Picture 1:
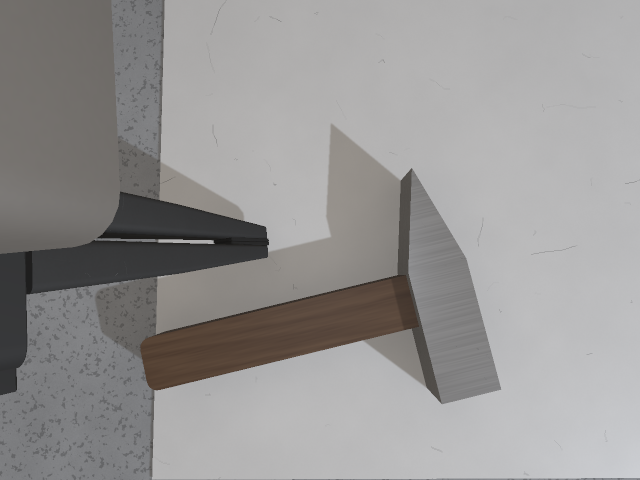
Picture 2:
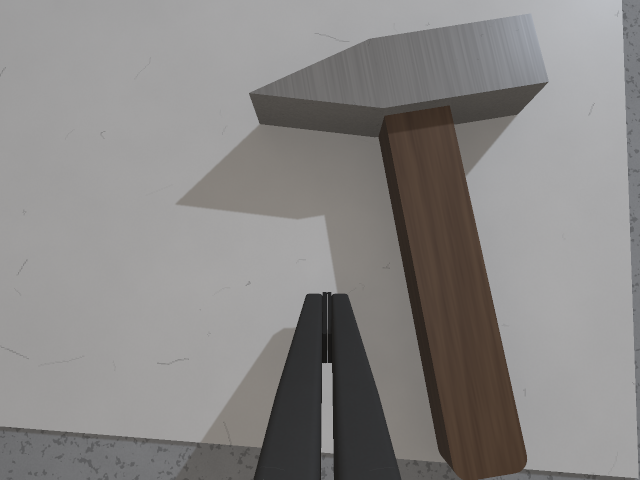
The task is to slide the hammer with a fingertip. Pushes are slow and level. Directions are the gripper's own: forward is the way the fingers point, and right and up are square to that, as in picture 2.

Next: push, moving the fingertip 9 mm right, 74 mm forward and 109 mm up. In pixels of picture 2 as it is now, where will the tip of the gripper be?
[346, 23]

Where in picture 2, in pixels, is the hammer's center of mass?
[418, 98]

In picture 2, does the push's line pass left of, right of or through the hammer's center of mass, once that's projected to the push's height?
Left of it

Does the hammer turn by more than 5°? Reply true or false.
true

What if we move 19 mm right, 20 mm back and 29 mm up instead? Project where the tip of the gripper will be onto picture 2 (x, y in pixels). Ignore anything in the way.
[379, 269]
